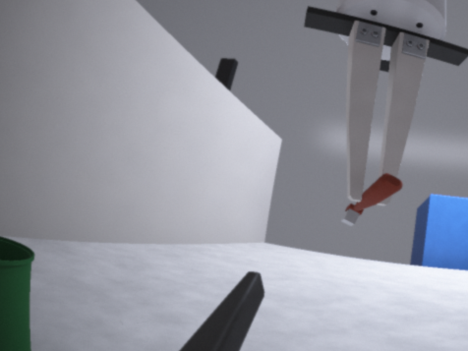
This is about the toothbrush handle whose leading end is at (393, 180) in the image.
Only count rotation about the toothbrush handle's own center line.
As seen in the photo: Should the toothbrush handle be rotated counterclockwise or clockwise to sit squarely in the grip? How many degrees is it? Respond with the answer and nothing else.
counterclockwise, 19°
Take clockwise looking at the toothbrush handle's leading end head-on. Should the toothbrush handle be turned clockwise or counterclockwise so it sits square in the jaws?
counterclockwise
